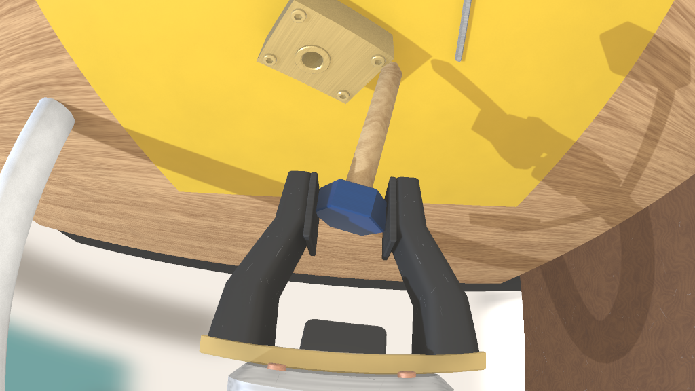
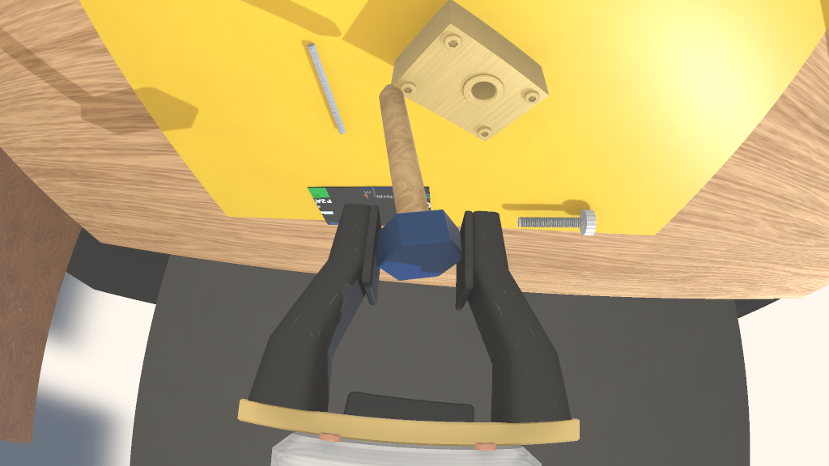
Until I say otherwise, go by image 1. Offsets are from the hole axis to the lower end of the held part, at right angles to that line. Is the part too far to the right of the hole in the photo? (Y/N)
Y

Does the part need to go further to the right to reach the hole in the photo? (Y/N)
N

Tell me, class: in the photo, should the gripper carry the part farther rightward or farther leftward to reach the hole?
It should carry it farther leftward.

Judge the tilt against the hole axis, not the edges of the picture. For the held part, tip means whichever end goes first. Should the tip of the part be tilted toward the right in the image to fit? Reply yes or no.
no

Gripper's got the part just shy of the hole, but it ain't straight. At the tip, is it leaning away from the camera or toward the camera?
Toward
